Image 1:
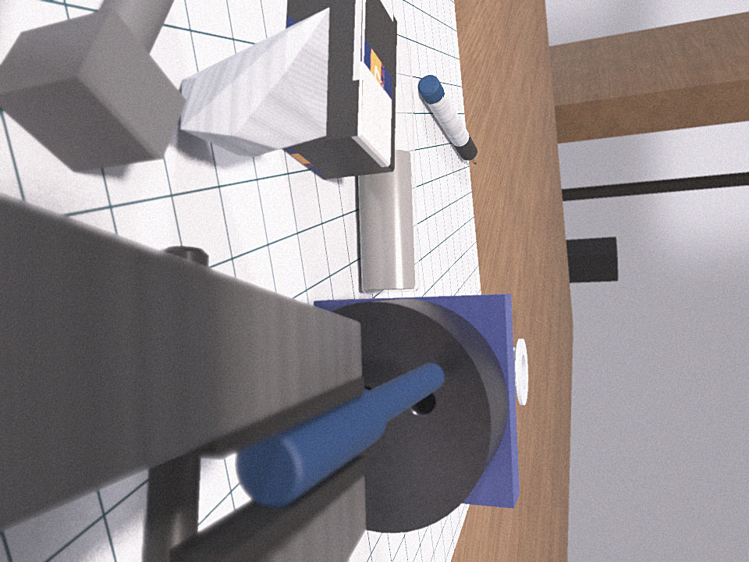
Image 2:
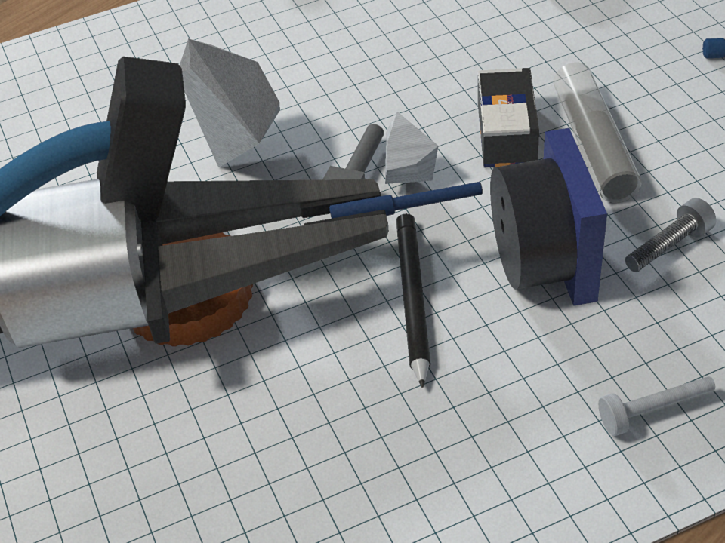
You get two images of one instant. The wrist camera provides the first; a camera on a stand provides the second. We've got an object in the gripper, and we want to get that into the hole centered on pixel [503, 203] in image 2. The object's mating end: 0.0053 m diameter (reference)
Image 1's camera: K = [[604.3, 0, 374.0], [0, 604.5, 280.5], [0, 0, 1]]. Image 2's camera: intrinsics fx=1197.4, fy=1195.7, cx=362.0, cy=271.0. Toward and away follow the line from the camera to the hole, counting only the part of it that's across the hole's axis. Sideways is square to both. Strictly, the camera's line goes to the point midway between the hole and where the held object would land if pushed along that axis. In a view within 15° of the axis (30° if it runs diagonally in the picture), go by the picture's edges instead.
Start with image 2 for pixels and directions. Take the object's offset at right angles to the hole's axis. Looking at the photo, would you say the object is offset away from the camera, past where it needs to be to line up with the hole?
Yes

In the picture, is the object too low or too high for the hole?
It's too high in the picture.

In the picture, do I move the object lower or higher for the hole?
Move it lower in the picture.

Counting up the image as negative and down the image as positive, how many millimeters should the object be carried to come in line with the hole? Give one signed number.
+7.6 mm
